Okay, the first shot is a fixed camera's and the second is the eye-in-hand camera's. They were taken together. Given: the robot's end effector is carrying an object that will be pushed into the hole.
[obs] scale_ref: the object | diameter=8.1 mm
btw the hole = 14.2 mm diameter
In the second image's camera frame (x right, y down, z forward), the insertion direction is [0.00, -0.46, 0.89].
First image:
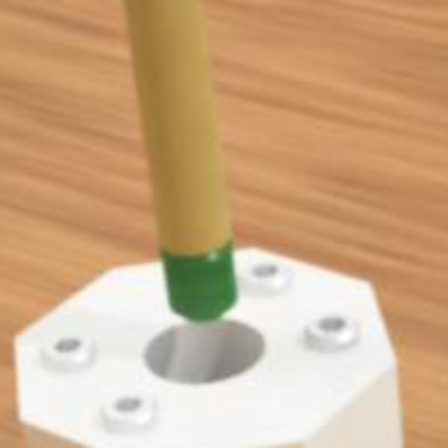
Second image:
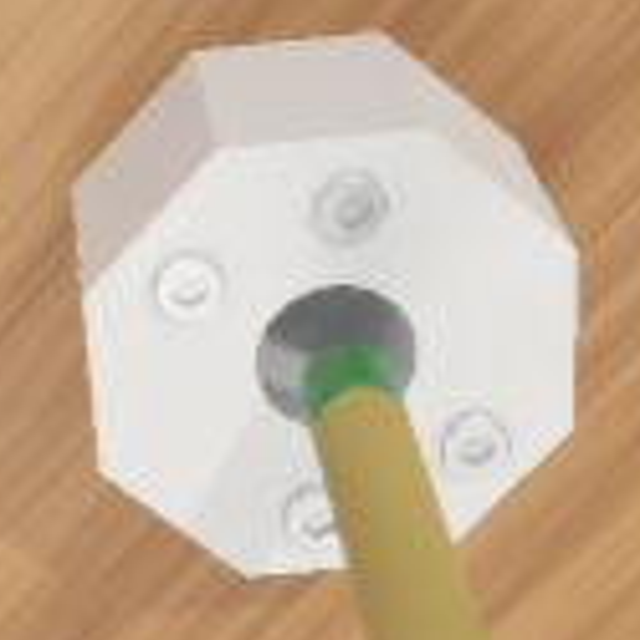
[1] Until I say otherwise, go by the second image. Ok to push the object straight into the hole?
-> Yes. It's lined up and straight, so slide it straight in.
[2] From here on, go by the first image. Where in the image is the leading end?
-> (204, 307)
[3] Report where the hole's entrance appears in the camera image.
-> (204, 350)
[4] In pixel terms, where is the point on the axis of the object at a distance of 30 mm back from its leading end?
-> (170, 63)
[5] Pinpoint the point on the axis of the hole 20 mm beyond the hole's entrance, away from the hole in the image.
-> (184, 195)
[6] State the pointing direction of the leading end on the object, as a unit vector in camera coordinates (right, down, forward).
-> [0.09, 0.84, 0.53]
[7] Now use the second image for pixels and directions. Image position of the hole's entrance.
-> (336, 358)
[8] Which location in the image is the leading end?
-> (346, 381)
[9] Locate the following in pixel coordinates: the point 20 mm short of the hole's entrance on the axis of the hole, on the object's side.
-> (370, 467)
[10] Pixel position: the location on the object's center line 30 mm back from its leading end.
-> (401, 562)
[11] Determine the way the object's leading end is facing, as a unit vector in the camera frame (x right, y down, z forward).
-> [0.00, -0.46, 0.89]
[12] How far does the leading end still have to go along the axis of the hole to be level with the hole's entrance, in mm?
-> 5.7 mm
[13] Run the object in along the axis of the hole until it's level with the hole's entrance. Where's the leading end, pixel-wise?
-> (337, 352)
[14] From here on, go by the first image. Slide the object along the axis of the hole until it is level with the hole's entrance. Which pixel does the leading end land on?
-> (209, 350)
